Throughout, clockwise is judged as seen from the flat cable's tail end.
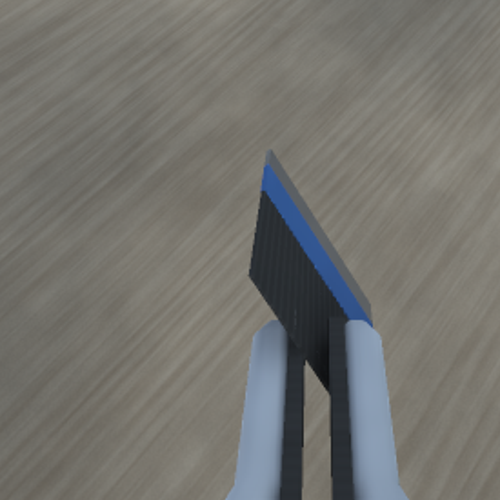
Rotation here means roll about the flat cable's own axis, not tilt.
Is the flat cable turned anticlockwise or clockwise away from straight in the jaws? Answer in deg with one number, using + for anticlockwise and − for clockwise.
30

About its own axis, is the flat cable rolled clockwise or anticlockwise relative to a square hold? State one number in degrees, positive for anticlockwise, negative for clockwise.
30
